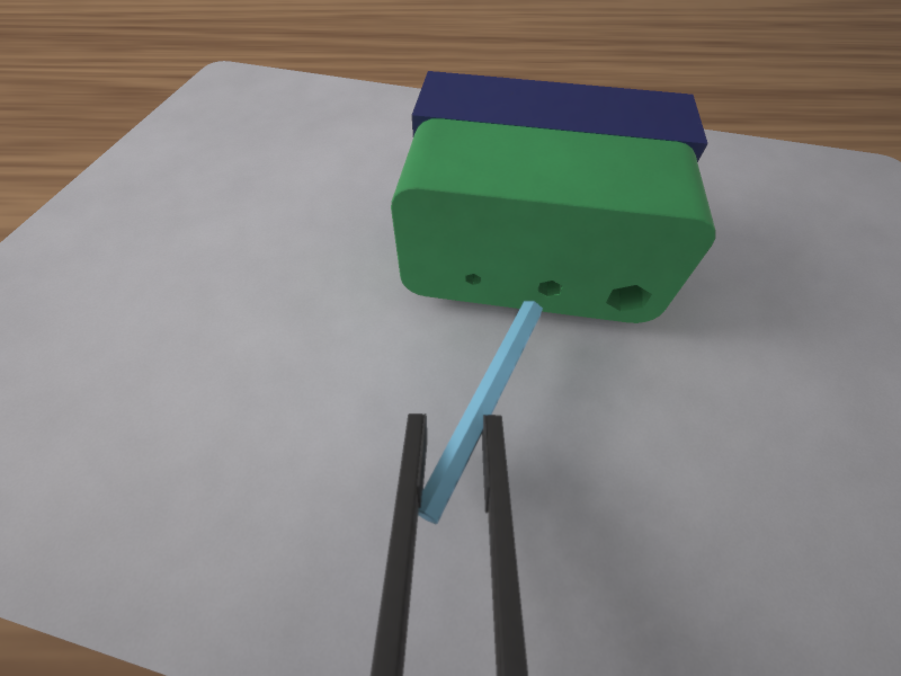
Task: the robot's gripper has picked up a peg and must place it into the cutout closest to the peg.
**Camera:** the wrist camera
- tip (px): (532, 307)
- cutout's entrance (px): (549, 288)
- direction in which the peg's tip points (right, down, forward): [0.46, -0.72, 0.52]
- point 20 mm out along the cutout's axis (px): (548, 336)
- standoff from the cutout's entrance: 8.5 mm
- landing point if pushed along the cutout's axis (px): (533, 288)
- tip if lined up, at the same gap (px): (549, 308)
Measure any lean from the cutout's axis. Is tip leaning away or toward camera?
away
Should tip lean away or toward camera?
toward
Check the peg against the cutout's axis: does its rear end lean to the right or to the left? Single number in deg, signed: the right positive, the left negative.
-18
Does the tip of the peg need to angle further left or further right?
Further left
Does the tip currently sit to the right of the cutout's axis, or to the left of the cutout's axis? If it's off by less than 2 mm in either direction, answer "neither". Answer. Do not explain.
left
